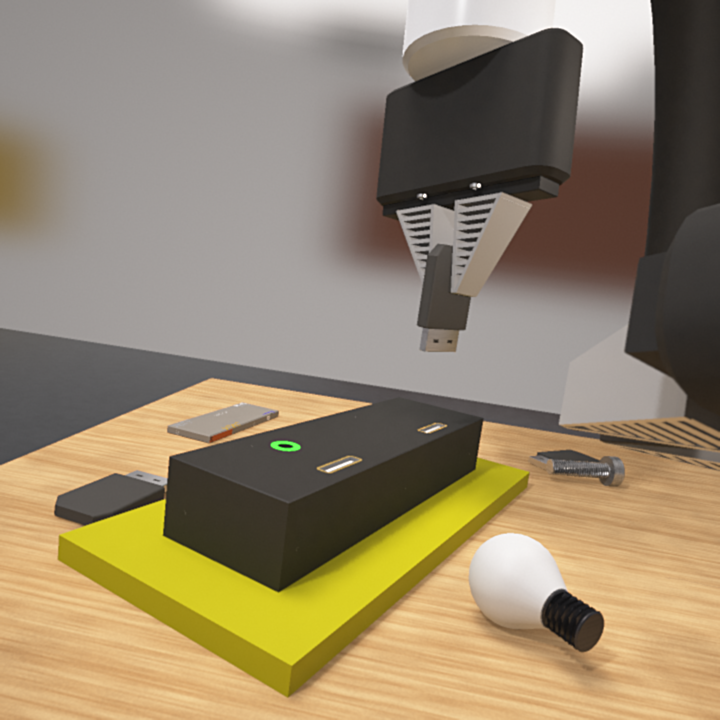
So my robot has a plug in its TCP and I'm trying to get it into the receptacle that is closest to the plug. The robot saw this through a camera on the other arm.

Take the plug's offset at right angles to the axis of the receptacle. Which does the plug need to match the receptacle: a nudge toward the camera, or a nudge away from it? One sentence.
It needs a nudge away from the camera.

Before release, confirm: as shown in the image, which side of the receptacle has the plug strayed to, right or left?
Left

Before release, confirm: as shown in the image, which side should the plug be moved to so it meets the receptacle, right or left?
Right
